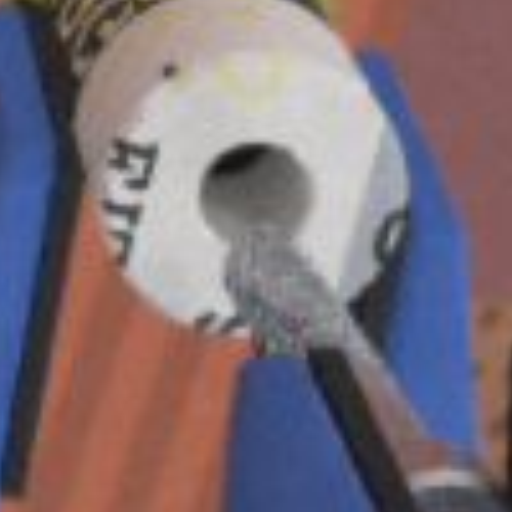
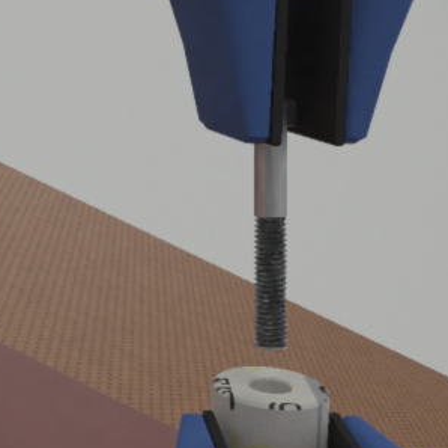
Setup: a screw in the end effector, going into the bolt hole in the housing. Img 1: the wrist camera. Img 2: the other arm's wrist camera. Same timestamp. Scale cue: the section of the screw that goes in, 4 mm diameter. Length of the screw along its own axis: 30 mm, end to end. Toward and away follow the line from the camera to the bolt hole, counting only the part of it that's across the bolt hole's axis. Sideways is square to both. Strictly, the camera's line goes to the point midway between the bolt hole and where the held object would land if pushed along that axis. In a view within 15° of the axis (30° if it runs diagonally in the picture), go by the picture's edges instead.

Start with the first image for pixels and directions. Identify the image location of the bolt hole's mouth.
x=255, y=198
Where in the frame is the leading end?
x=265, y=270
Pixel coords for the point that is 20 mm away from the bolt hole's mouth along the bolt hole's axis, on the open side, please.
x=360, y=418
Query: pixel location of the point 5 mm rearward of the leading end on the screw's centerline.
x=290, y=310
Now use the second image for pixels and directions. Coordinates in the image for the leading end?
x=270, y=347
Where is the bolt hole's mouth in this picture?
x=270, y=385
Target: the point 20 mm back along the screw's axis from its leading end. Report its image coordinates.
x=270, y=180
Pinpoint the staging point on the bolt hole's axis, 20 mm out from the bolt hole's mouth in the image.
x=277, y=222
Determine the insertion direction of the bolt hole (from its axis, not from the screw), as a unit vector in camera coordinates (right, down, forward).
[-0.02, 1.00, 0.08]
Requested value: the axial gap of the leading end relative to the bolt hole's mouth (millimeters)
5.0 mm
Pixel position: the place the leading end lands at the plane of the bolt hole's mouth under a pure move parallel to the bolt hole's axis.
x=268, y=388
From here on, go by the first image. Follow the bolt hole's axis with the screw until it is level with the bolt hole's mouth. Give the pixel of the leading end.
x=242, y=219
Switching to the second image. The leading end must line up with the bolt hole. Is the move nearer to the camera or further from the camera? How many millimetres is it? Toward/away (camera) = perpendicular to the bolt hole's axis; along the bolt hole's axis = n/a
further, 1.2 mm
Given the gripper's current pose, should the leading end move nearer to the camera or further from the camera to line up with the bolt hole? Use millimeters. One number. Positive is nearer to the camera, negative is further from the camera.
-1.2
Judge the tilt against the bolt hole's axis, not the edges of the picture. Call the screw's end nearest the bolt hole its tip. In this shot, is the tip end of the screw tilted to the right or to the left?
It's tilted to the right.
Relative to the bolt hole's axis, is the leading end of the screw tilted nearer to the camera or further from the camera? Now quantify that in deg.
nearer, 6 deg
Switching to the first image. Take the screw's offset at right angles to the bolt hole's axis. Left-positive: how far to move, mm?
-1.0 mm
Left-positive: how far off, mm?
1.0 mm
